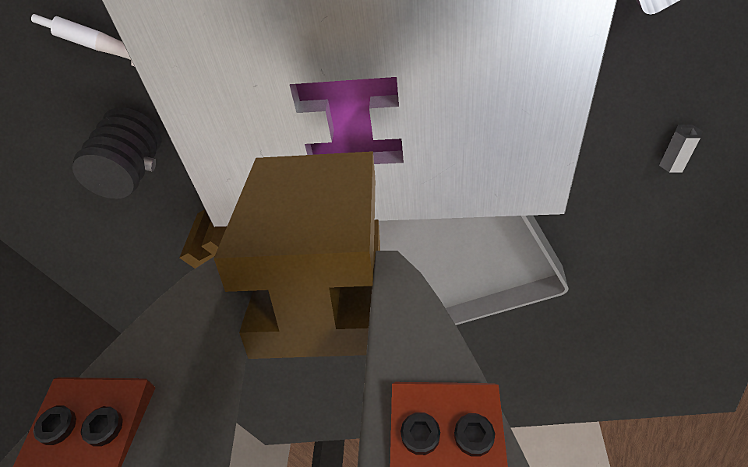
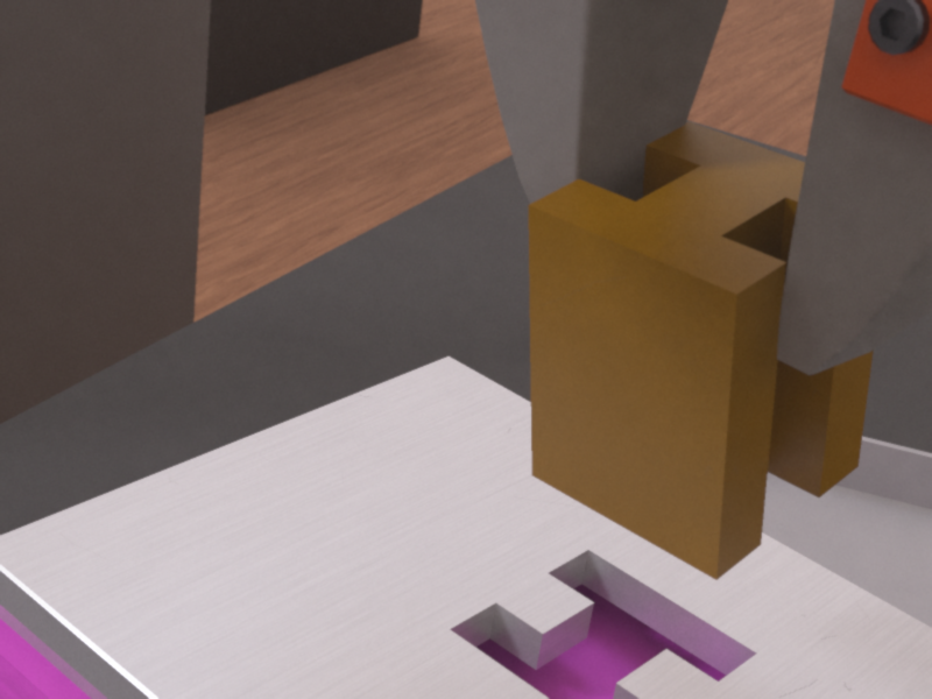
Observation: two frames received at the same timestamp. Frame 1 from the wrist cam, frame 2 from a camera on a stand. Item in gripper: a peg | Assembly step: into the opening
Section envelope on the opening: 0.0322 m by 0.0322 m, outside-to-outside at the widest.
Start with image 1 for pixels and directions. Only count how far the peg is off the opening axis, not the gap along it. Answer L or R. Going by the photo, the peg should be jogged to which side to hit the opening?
R
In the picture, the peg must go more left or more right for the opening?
More right
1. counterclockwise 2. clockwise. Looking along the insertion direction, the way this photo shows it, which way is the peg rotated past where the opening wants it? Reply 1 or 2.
2
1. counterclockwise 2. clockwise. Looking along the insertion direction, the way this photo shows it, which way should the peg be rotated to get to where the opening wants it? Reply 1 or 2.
1
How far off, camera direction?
5 mm too far from the camera.
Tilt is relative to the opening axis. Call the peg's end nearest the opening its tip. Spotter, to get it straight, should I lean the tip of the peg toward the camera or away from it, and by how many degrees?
Toward the camera, 10°
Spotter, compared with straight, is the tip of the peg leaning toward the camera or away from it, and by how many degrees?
Away from the camera, 10°
